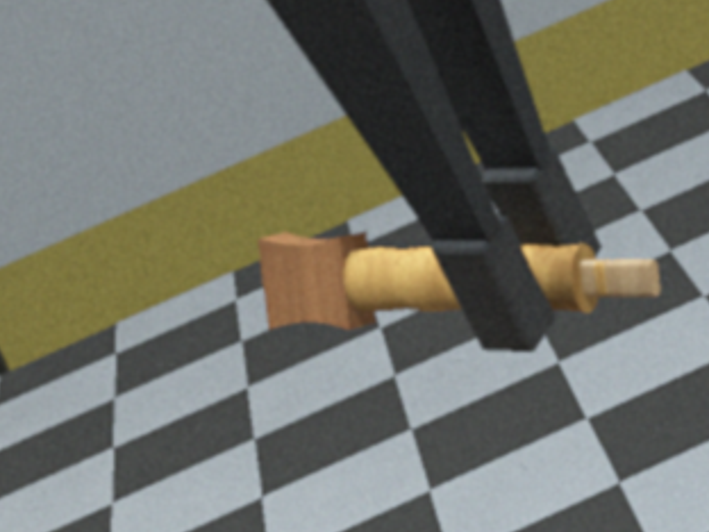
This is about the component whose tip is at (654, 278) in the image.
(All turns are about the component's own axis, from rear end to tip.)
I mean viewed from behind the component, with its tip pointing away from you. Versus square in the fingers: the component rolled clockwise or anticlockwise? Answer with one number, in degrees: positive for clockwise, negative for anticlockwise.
-32
